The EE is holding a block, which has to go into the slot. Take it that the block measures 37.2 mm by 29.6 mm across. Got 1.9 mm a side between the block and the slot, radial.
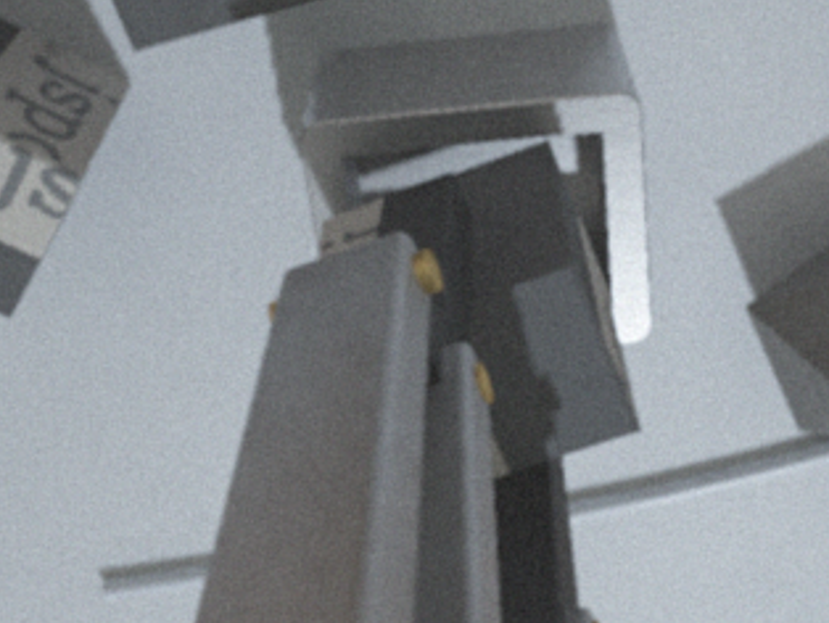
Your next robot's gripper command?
Roll the block 15° clockwise, as seen from its rear end. Move the block 2 mm right. Then push it straight in.
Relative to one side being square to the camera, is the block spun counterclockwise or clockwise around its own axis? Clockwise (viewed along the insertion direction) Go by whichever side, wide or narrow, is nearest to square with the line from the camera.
counterclockwise
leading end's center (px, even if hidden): [468, 256]
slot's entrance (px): [482, 238]
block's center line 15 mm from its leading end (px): [472, 305]
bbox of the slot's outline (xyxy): [340, 131, 614, 336]
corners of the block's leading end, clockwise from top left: [329, 220], [545, 142], [603, 290], [398, 360]
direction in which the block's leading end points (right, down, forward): [-0.04, -0.50, 0.87]
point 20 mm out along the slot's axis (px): [484, 302]
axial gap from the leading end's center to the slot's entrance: 4 mm
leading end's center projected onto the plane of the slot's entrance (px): [468, 242]
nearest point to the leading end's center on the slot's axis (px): [482, 251]
